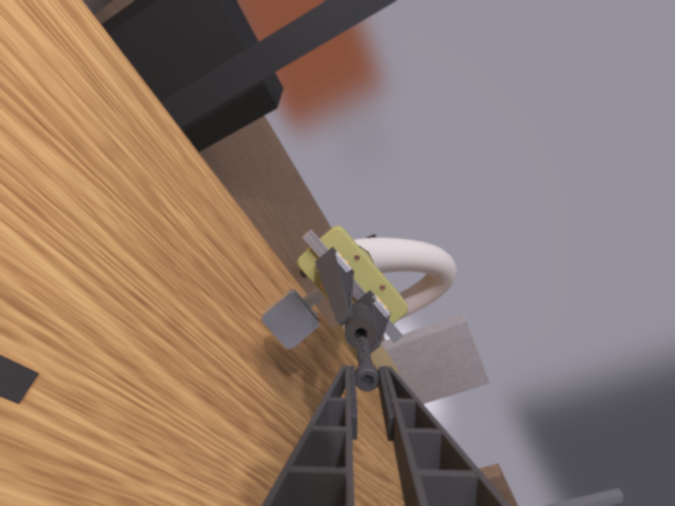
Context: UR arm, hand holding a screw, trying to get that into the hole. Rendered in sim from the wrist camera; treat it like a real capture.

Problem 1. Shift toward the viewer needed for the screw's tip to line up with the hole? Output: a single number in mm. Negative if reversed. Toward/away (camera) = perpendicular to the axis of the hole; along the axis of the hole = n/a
-1.3

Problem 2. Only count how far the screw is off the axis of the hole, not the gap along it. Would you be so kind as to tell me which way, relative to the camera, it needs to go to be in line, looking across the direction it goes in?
Away from the camera

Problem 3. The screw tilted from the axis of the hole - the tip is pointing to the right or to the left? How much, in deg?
0°
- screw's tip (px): [362, 342]
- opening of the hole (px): [361, 334]
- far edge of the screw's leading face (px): [363, 348]
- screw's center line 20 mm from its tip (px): [364, 361]
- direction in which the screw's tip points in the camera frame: [0.02, -0.14, 0.99]
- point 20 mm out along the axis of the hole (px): [363, 350]
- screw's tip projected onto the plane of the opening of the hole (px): [360, 331]
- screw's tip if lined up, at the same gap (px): [362, 345]
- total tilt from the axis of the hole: 0°
